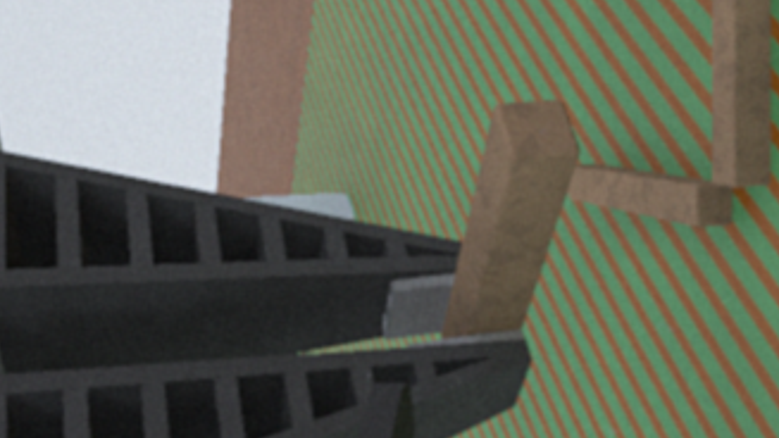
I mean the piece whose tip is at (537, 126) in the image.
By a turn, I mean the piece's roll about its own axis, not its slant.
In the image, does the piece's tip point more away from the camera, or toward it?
Toward
